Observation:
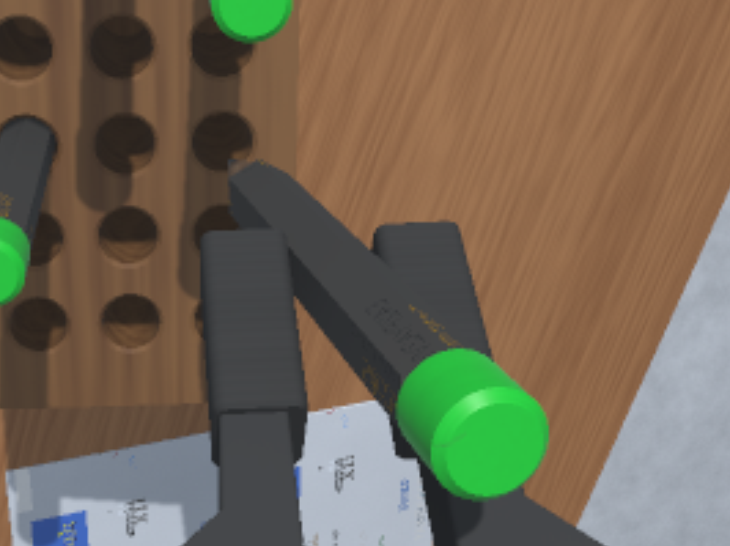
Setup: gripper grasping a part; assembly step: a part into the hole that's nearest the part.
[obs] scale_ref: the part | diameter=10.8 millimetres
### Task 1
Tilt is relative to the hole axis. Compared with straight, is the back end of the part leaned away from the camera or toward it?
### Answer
Toward the camera
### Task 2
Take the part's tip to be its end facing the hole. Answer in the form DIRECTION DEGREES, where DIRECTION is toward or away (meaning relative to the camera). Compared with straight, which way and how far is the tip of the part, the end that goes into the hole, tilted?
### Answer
away 2
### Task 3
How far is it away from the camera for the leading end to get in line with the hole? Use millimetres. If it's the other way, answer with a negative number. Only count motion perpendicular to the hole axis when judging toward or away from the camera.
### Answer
5.2
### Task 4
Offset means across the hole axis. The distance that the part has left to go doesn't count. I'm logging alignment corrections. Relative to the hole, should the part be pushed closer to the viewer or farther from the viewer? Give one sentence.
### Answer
It should be pushed farther from the viewer.
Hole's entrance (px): [222, 143]
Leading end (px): [230, 162]
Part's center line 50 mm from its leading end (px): [314, 253]
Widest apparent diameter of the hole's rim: 61 px
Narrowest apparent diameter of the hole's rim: 59 px
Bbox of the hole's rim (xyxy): [192, 113, 253, 172]
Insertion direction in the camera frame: [-0.04, -0.37, 0.93]
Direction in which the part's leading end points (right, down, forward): [-0.18, -0.30, 0.94]
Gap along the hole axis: 28.8 mm
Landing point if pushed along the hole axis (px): [219, 117]
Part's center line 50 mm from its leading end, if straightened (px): [257, 277]
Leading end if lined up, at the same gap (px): [233, 191]
